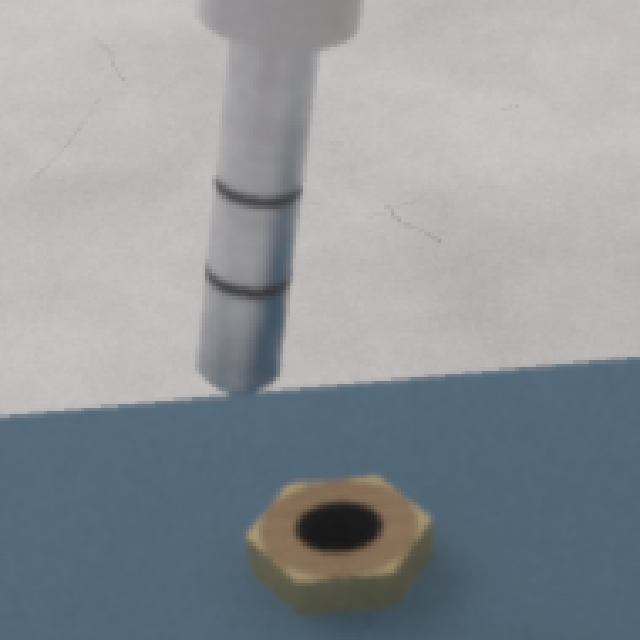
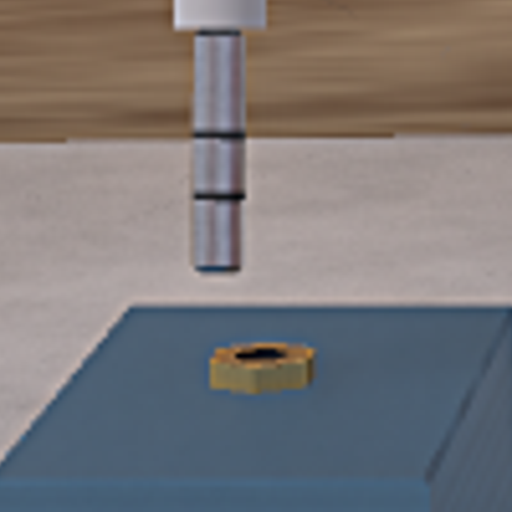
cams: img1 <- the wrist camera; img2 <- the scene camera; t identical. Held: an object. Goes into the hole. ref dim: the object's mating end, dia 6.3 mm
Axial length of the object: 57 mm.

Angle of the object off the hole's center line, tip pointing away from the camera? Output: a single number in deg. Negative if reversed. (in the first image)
+1
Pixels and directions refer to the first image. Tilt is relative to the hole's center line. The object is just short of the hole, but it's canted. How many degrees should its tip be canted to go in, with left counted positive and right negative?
-10°
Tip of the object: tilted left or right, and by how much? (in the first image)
Left by 10°
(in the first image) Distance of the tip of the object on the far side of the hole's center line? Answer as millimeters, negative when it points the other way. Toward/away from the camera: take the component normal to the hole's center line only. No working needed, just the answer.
+4
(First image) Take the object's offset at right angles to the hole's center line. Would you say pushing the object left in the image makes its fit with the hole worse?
Yes
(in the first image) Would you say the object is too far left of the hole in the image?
Yes
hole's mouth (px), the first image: (338, 527)
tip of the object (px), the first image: (236, 377)
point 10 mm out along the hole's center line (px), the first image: (330, 419)
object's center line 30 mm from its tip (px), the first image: (277, 15)
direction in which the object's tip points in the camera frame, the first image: [-0.11, 0.85, 0.51]
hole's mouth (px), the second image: (262, 355)
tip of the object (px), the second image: (218, 273)
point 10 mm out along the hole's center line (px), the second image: (258, 277)
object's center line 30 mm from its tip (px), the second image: (219, 28)
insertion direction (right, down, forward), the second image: [0.02, 0.95, 0.33]
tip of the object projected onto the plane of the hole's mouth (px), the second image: (223, 367)
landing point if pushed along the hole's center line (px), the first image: (249, 506)
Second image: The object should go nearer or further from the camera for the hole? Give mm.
Further, 6 mm.
